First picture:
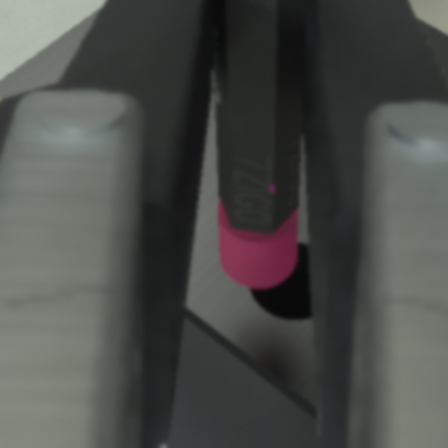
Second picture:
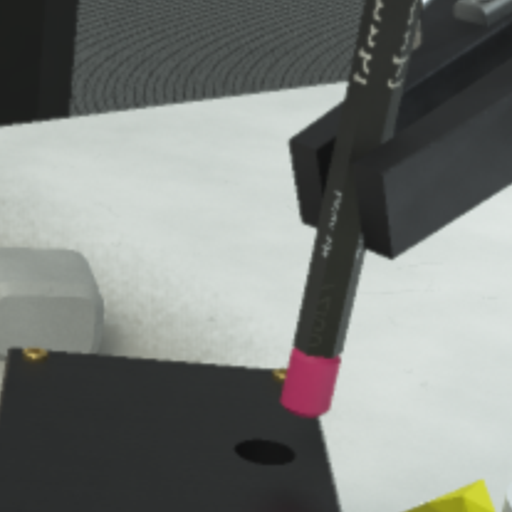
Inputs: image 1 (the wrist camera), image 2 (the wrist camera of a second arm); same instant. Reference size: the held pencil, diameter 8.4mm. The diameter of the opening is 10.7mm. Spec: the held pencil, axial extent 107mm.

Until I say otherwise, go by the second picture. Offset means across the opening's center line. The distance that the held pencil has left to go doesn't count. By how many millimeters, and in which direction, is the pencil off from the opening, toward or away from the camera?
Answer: 0.6 mm toward the camera
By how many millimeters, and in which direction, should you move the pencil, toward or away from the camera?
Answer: 0.6 mm away from the camera
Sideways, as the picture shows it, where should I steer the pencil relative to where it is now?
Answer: Further left
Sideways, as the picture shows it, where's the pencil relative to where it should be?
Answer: Too far right
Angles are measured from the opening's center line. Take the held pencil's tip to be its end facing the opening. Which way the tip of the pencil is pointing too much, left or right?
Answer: It points too much to the left.
